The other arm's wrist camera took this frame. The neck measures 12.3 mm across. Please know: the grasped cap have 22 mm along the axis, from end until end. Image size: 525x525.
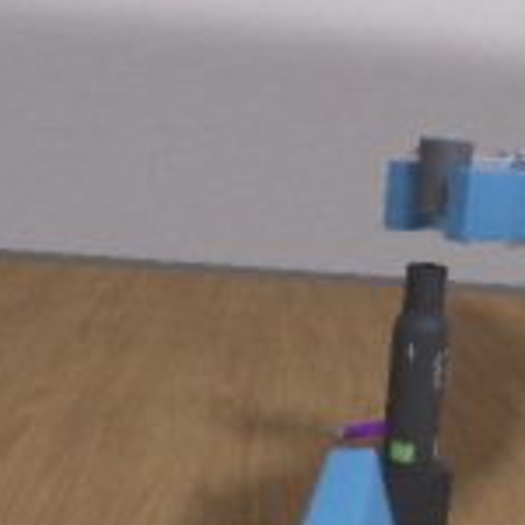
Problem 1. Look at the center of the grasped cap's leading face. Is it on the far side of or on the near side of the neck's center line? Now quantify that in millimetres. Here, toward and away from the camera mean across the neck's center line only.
Can't tell exactly from this view: probably between 11.0 mm to the near side and 13.0 mm to the far side. A closer look or another angle would help.

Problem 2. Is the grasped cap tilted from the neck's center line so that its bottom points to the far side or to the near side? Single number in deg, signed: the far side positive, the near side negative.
-1

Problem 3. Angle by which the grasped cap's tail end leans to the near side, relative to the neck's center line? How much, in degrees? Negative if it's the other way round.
-1
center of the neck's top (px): (427, 265)
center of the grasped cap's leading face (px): (439, 215)
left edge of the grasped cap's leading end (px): (412, 212)
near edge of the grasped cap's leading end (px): (439, 217)
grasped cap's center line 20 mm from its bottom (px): (446, 147)
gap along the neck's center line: 15.1 mm
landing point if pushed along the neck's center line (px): (434, 265)
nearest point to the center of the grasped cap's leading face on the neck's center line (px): (433, 215)
